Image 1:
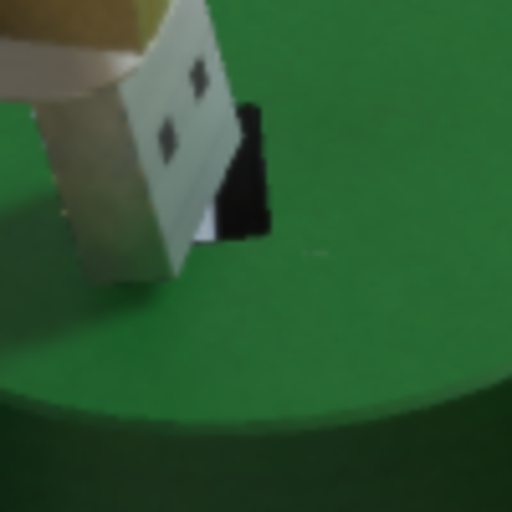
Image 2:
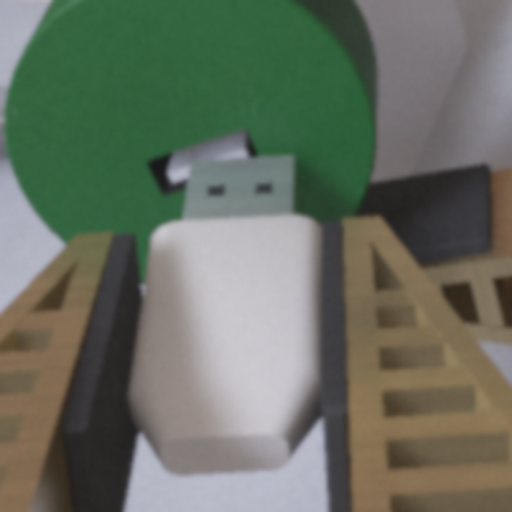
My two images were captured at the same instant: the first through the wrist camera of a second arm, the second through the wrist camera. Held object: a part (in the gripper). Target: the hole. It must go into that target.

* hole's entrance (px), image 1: [213, 171]
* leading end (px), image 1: [168, 210]
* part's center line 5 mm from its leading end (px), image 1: [142, 124]
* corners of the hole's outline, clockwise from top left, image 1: [159, 112], [259, 102], [272, 236], [164, 248]
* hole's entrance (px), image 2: [204, 163]
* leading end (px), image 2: [244, 171]
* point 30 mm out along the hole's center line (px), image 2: [164, 328]
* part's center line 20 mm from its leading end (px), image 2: [235, 298]
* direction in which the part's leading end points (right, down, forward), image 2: [-0.06, -0.53, 0.85]
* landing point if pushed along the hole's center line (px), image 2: [244, 168]
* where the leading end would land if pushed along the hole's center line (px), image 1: [169, 221]
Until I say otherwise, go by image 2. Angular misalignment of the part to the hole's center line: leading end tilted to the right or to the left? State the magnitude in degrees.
left, 5°
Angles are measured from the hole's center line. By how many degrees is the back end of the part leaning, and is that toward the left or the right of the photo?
5°, toward the right.
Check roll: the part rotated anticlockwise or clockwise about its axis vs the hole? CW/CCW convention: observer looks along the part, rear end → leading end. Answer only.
clockwise
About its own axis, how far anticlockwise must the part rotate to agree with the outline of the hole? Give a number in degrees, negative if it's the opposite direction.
+18
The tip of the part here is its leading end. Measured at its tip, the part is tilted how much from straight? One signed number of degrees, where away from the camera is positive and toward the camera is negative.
-8°
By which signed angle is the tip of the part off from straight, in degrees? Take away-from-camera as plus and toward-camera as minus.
-8°
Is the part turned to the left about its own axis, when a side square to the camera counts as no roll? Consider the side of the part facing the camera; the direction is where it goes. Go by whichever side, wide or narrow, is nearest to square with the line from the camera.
yes
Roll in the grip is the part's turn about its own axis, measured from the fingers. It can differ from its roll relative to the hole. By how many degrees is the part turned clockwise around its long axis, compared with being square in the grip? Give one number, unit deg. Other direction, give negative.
0
